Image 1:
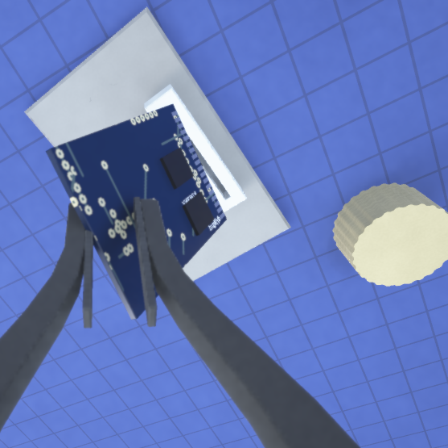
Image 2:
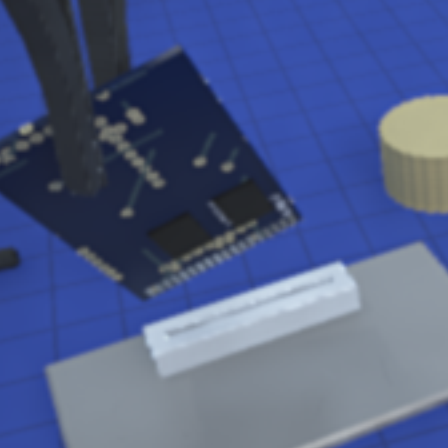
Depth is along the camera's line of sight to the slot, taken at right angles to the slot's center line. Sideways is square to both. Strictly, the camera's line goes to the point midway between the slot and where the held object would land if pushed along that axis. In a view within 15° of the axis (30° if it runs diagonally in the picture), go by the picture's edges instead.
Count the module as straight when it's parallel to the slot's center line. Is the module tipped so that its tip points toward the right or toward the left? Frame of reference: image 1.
Its tip points toward the right.

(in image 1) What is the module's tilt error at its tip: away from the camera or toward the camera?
The tip is off by 16° away from the camera.

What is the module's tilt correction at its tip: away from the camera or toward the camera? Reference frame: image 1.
The tip needs 16° toward the camera.

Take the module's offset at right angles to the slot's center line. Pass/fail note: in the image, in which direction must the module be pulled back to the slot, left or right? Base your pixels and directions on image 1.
Right

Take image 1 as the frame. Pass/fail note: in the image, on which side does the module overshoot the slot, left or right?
Left

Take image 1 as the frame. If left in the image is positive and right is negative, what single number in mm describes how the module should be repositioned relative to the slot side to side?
-0.7 mm

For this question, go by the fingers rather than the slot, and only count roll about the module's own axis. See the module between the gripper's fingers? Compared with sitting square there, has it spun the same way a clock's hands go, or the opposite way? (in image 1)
It has spun the opposite way to a clock's hands, by 30°.

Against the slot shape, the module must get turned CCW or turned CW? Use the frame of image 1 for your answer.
CCW

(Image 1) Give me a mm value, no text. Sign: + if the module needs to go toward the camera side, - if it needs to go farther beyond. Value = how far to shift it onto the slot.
-3.6
